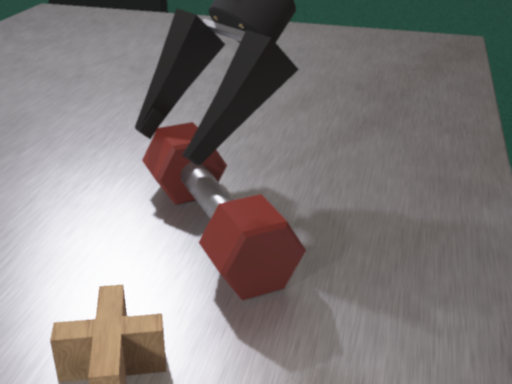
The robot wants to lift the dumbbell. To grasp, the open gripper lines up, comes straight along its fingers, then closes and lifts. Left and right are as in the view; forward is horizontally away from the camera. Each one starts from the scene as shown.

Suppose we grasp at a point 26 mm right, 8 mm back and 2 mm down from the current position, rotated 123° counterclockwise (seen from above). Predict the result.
A finger hits the dumbbell on the way in.

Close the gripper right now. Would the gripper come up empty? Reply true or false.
true
